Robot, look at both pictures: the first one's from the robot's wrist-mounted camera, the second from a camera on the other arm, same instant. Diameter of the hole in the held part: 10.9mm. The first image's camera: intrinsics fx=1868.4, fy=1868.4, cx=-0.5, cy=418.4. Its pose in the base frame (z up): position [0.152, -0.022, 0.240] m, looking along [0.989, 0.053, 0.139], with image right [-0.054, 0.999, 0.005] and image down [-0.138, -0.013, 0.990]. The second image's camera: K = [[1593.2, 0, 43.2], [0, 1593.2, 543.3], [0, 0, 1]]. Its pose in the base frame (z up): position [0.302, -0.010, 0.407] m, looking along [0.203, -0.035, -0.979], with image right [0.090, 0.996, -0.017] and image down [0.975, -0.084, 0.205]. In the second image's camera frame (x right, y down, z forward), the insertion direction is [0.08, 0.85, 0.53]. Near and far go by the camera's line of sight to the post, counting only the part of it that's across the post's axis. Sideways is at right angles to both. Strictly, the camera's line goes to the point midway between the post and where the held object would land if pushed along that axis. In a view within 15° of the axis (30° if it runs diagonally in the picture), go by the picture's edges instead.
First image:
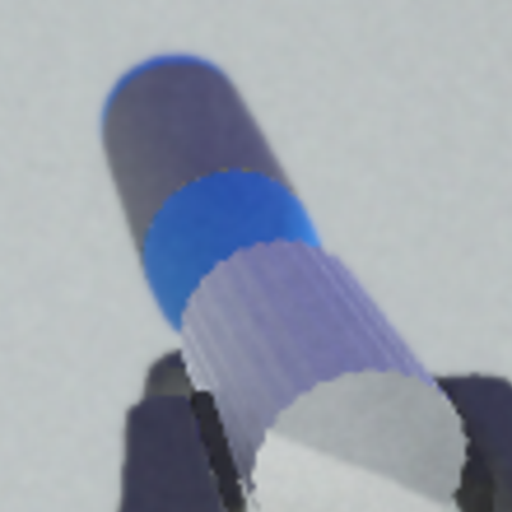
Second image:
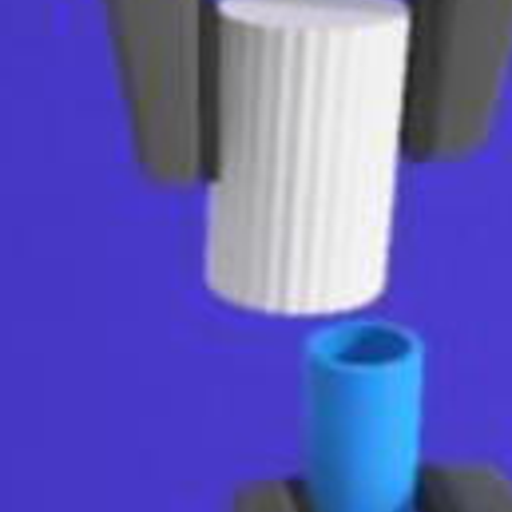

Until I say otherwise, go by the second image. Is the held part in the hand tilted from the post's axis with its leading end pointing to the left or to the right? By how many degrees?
Left, 3.5°
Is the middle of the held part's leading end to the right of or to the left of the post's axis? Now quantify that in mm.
Left, 6.4 mm
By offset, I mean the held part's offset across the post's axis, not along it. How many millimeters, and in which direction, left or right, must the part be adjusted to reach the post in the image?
6.4 mm, right
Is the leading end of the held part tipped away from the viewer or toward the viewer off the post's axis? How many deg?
Toward, 1.3°
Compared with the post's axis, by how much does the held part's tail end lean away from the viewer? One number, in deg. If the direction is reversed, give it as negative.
1.3
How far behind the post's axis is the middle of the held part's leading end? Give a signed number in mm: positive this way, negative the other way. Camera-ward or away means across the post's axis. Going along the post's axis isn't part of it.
10.3
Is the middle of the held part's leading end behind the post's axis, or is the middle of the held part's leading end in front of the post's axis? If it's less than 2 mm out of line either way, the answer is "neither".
Behind
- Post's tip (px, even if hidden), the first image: [308, 432]
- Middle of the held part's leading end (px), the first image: [273, 328]
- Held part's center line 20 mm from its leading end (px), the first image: [340, 437]
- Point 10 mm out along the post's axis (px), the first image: [333, 488]
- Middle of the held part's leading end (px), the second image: [293, 279]
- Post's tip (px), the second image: [362, 344]
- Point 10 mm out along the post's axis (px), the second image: [366, 237]
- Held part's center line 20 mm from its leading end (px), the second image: [308, 64]
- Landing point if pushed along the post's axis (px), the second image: [293, 298]
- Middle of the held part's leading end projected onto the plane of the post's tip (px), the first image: [268, 319]
